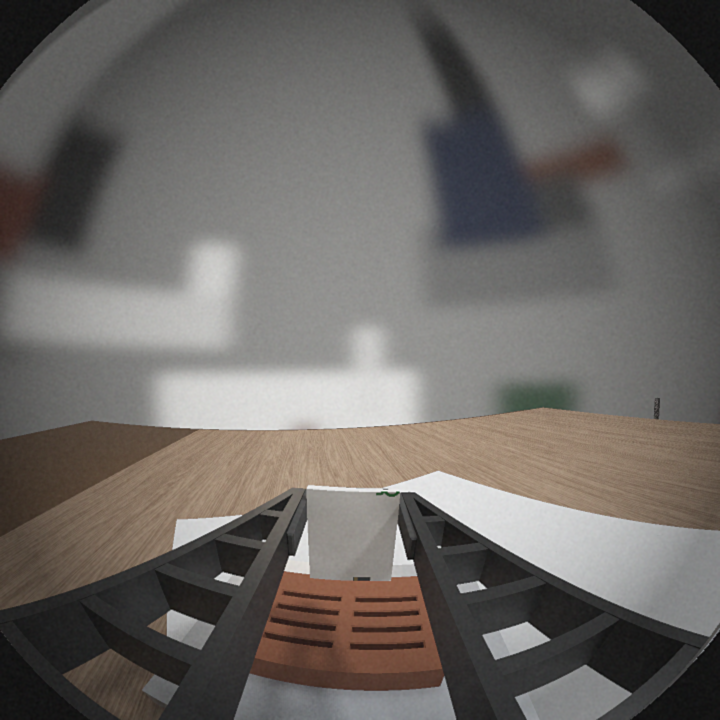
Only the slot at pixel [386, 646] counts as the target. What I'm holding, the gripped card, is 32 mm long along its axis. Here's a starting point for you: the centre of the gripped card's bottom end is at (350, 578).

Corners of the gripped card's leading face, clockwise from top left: (310, 574), (390, 576), (390, 581), (309, 578)
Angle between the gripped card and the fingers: 90.0°
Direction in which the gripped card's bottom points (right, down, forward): [-0.04, 1.00, -0.04]
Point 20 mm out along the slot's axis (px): (388, 613)
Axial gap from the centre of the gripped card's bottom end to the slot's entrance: 30 mm
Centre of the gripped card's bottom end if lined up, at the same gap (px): (389, 592)
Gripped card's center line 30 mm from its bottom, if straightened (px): (346, 495)

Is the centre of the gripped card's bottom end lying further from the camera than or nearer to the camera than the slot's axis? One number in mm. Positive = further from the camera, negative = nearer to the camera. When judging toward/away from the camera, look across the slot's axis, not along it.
7

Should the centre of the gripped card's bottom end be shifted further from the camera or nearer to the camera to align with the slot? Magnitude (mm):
Nearer, 7 mm

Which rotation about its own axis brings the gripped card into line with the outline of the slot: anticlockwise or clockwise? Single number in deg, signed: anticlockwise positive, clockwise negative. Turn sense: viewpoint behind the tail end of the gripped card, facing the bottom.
-3.8

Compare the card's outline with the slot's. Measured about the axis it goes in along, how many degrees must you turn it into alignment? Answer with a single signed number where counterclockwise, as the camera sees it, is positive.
-3.8 degrees

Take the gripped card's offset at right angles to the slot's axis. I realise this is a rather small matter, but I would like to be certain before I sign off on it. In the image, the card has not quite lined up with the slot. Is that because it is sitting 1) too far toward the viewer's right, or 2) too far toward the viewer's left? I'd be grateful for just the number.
2

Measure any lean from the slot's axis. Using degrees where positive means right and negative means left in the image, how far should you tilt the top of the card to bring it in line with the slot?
-3.3°

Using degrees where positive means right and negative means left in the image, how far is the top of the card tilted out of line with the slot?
3.3°
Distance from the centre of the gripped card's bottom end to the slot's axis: 13 mm
